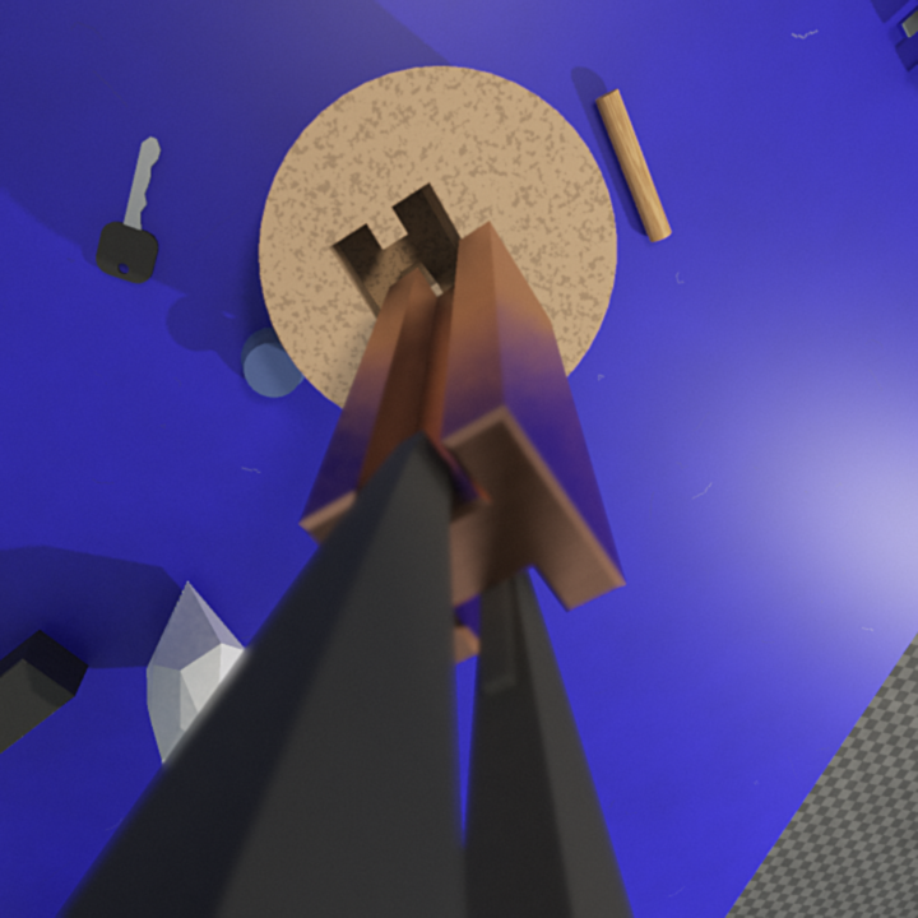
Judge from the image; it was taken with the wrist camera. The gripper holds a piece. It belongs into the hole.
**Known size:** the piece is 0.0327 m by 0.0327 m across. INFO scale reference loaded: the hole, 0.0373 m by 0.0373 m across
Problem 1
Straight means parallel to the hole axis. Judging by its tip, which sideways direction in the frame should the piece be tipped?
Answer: Left
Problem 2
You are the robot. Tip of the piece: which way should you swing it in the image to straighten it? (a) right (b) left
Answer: b
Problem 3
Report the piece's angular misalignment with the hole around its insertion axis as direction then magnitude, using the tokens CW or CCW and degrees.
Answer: CCW 3
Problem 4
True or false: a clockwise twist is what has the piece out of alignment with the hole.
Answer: False
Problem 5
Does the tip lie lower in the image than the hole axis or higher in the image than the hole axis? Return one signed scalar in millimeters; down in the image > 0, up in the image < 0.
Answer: +4.5
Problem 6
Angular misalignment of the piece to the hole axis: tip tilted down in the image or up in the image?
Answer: up
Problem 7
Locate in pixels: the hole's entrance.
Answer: x=410, y=266
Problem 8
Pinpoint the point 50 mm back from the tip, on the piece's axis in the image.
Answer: x=469, y=367
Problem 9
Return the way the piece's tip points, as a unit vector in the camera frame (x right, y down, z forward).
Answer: [0.02, -0.47, 0.88]
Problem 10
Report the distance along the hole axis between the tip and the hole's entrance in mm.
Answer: Hard to tell when looking along the axis: probably 28 to 54 mm. A look from the side would help.
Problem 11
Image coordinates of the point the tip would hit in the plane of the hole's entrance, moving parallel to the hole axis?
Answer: x=450, y=279
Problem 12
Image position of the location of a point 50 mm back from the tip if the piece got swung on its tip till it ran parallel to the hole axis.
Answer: x=510, y=348
